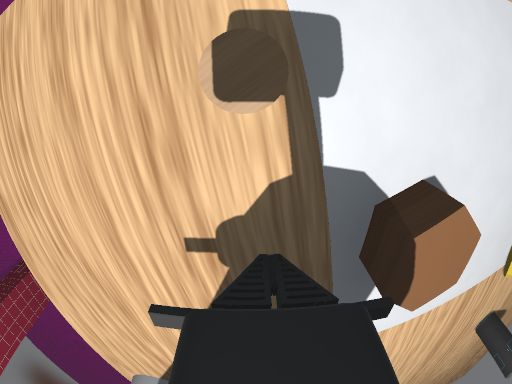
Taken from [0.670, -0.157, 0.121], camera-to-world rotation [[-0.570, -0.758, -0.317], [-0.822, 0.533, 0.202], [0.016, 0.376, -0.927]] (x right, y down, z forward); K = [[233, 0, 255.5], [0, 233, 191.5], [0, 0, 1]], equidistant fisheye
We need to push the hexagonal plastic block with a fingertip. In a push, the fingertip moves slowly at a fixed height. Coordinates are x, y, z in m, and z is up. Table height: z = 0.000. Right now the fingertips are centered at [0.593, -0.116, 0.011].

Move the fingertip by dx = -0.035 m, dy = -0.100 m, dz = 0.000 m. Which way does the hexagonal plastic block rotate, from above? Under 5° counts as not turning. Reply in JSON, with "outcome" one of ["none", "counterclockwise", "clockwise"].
{"outcome": "clockwise"}

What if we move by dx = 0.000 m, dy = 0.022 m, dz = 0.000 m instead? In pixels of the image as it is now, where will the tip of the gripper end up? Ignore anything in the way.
[239, 273]

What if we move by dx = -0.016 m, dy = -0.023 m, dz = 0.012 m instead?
[320, 269]

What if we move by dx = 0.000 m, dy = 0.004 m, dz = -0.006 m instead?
[262, 255]

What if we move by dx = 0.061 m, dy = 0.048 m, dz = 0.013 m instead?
[134, 235]
